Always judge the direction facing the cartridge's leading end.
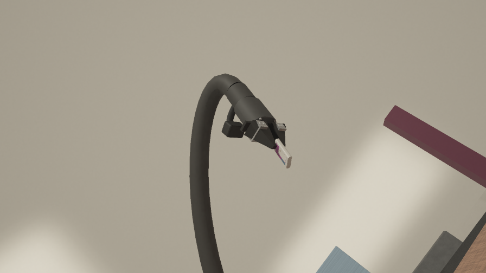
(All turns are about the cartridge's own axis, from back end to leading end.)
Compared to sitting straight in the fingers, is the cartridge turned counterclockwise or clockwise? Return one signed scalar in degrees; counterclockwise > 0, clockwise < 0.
30
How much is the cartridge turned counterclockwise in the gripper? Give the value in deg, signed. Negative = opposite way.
30
